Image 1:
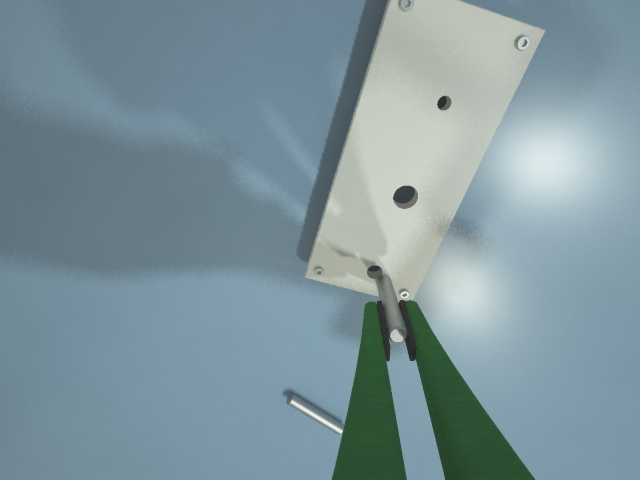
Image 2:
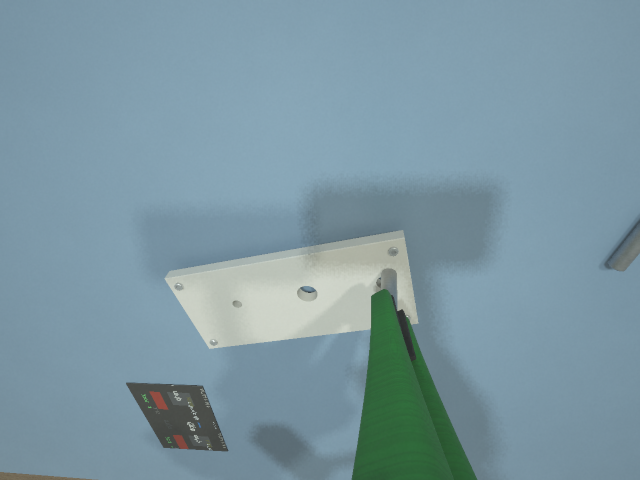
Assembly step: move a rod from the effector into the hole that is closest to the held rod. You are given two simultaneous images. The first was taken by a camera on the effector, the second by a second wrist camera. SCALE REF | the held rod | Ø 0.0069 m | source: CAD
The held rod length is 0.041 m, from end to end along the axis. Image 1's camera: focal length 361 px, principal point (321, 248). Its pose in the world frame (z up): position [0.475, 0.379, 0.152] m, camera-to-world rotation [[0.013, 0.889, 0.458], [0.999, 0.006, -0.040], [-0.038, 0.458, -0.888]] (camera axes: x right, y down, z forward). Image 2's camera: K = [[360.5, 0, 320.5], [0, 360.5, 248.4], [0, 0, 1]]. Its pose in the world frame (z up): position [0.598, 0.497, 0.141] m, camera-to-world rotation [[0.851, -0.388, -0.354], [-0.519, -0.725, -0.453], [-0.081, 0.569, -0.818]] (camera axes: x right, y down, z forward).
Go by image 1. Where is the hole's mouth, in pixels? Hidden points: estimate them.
(374, 272)
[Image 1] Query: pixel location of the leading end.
(383, 280)
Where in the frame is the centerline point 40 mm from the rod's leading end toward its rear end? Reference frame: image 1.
(398, 334)
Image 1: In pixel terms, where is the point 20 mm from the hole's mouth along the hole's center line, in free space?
(379, 298)
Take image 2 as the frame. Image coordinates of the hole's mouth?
(384, 282)
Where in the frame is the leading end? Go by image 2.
(388, 273)
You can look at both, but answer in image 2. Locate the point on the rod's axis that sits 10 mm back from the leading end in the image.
(388, 288)
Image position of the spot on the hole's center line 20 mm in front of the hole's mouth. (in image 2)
(387, 314)
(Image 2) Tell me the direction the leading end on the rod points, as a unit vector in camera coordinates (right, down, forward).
[0.15, -0.59, 0.79]
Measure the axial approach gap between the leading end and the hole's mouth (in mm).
0.4 mm
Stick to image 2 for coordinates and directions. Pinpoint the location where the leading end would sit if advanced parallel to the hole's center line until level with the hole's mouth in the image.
(388, 272)
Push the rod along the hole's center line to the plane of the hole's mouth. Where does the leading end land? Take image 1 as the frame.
(383, 280)
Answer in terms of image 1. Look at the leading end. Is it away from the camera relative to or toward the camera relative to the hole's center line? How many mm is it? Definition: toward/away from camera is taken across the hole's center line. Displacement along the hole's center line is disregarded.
Away, 5.2 mm
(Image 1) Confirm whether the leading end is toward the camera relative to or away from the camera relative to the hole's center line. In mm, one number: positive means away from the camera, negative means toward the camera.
+5.2
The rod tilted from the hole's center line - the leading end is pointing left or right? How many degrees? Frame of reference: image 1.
Left, 1°
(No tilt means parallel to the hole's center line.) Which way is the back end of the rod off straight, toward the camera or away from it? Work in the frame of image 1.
Toward the camera, by 4°.
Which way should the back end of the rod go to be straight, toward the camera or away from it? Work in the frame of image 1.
Away from the camera, by 4°.
